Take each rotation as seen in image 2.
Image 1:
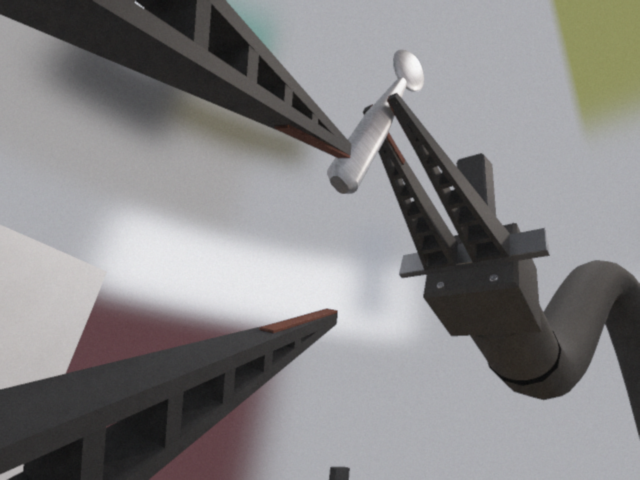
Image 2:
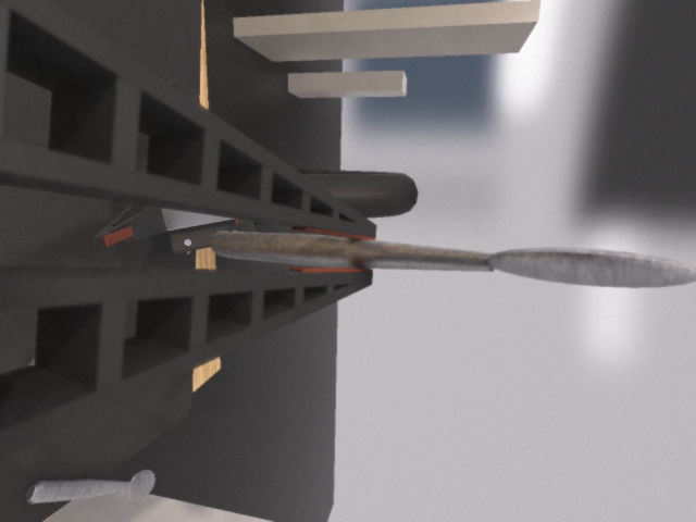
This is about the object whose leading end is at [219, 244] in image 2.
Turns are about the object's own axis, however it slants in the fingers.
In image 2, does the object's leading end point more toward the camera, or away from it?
Away
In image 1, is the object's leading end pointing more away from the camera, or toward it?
Toward
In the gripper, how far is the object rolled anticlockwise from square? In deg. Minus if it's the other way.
-12.3
